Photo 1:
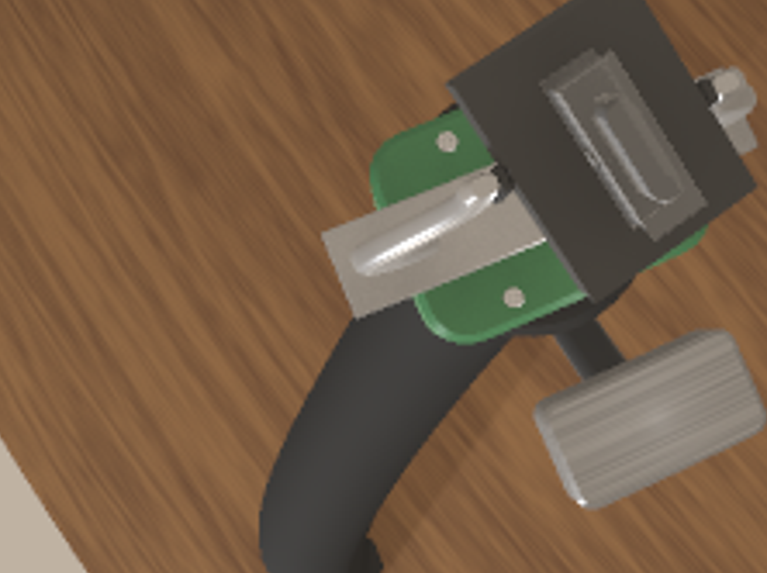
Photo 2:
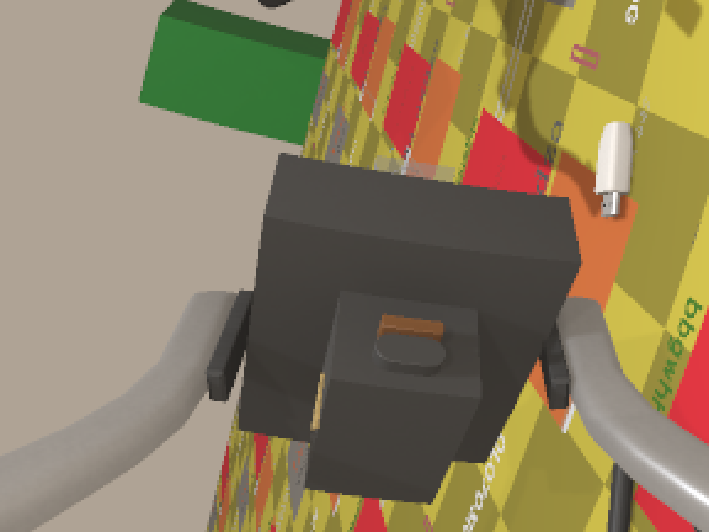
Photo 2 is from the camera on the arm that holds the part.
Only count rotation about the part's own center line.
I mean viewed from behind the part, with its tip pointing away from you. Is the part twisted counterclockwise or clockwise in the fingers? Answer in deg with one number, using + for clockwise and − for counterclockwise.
12

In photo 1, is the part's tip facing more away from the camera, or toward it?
toward
